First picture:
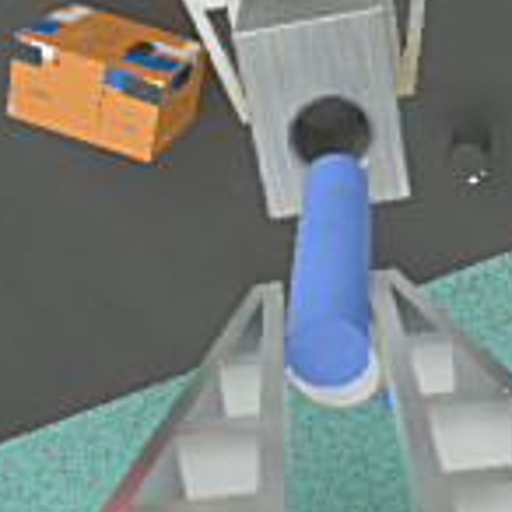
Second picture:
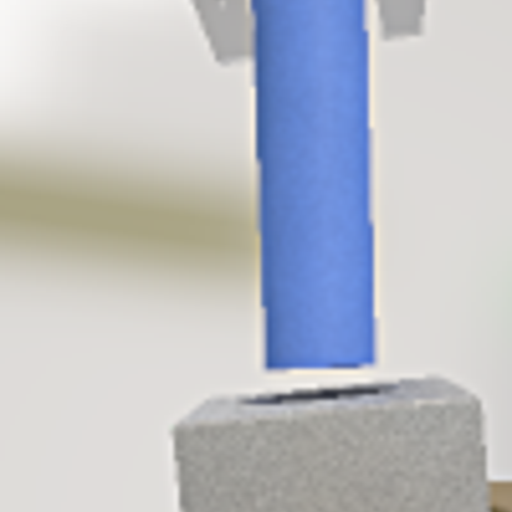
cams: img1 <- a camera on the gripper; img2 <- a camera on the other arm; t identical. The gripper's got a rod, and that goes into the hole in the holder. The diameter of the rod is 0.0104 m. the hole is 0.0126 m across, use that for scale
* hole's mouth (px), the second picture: (316, 395)

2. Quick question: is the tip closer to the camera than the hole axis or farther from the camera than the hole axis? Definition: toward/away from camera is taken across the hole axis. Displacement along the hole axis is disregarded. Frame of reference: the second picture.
farther
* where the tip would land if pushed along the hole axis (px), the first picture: (335, 178)
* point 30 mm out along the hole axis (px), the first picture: (337, 218)
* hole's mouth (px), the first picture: (332, 138)
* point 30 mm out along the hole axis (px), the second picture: (284, 45)
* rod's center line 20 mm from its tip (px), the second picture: (313, 149)

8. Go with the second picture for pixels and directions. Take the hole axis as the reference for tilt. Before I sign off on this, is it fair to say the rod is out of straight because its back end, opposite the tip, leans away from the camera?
Yes

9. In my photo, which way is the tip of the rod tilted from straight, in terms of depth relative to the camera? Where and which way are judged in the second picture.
Toward the camera

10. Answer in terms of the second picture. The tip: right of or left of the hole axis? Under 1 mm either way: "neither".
neither
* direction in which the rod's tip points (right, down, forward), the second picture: [0.03, 0.99, 0.10]
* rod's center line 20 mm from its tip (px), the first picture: (332, 246)
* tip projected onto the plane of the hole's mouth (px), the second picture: (322, 390)
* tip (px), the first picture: (336, 183)

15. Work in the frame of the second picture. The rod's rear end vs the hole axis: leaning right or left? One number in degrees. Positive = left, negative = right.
-3

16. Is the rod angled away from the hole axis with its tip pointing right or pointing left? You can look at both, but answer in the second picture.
left
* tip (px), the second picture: (320, 368)

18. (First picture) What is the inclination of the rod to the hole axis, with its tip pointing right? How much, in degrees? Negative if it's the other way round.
3
